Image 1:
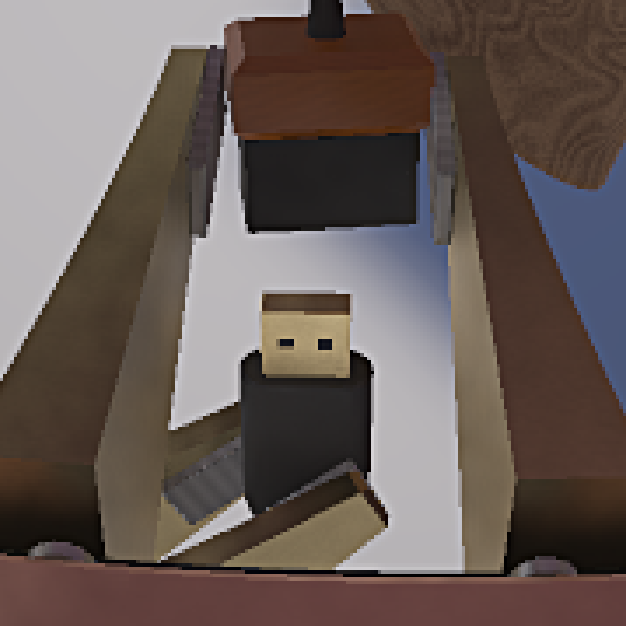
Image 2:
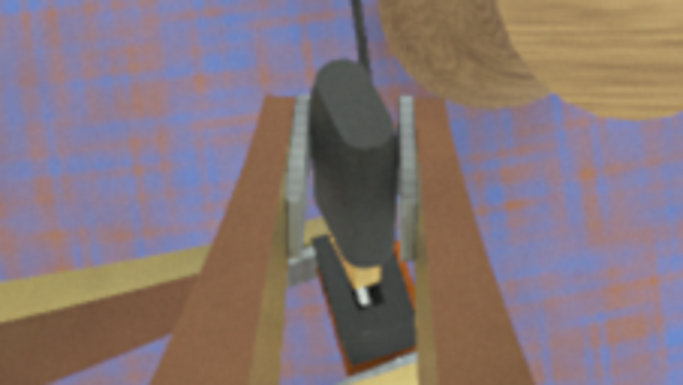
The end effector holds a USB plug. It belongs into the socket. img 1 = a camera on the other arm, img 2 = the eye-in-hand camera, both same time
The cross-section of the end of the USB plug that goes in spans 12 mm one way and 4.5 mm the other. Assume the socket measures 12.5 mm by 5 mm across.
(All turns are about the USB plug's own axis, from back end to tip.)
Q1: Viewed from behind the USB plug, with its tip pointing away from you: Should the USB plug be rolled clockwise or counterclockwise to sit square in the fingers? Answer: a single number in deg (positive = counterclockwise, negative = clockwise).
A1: -24
